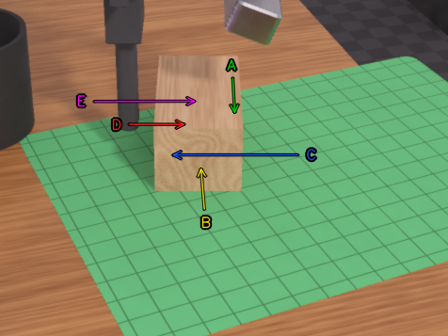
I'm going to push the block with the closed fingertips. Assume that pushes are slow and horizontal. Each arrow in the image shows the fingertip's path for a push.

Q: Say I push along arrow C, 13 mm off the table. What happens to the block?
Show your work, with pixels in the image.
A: The push goes from (298, 154) to (173, 154).
In the image, it goes mostly left.
The center of mass is at (198, 120). Projected to the push's height, it's at (198, 134).
The push's line passes below the center of mass.
Pushing left, below the center of mass, turns it clockwise.
Answer: It slides, and turns clockwise by about 40° (seen from above).
